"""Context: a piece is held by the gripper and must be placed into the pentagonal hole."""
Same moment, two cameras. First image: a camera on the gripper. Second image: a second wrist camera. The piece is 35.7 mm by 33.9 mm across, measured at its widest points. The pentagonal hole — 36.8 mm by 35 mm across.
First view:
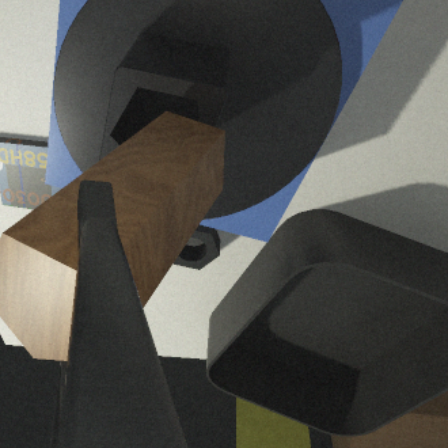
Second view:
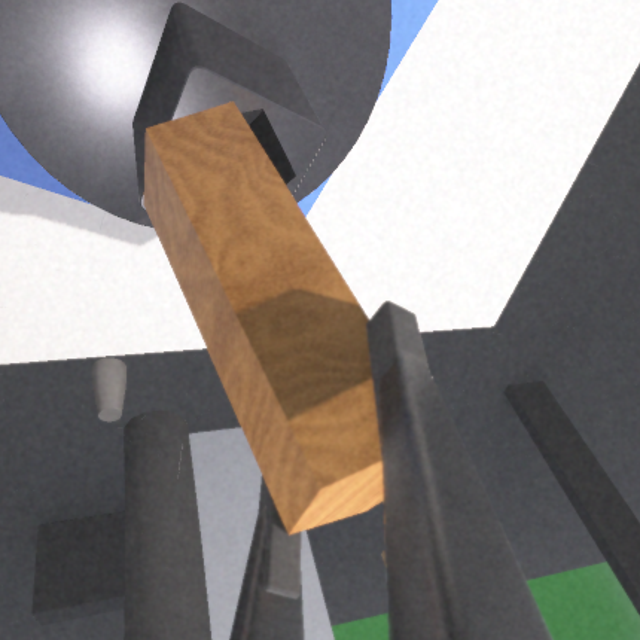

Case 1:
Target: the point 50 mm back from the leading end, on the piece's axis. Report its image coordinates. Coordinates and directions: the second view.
[278, 307]
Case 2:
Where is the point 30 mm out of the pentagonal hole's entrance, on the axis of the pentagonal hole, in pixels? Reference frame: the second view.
[251, 230]
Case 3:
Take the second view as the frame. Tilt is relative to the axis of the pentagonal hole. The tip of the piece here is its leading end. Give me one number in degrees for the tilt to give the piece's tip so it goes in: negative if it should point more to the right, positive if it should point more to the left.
-10°
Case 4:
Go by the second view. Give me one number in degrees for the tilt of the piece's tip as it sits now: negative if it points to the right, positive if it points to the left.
+10°
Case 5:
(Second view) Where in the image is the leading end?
[202, 166]
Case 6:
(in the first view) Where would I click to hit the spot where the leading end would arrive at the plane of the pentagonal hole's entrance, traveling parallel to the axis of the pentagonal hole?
[185, 145]
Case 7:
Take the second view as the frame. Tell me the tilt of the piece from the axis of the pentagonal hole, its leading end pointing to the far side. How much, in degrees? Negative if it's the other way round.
-12
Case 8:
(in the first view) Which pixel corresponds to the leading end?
[182, 158]
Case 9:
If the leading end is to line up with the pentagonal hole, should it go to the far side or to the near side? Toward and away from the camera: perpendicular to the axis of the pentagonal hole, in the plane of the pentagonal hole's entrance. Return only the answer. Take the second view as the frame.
far side
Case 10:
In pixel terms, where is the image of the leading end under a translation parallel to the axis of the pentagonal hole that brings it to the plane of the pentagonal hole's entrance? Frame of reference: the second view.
[197, 145]
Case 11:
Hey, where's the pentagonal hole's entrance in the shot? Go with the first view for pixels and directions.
[157, 132]
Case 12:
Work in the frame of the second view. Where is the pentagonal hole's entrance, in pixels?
[232, 170]
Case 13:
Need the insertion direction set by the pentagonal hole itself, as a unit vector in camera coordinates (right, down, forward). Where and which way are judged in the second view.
[-0.25, -0.75, 0.62]
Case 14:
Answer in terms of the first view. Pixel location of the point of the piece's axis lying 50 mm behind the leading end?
[126, 217]
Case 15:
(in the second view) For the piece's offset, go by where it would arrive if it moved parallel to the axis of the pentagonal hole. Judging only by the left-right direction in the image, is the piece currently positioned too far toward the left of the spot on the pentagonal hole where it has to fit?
Yes
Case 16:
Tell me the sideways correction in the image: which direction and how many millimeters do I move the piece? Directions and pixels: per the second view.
Right, 7.7 mm
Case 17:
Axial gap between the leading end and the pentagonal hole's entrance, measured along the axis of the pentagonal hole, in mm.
11.3 mm
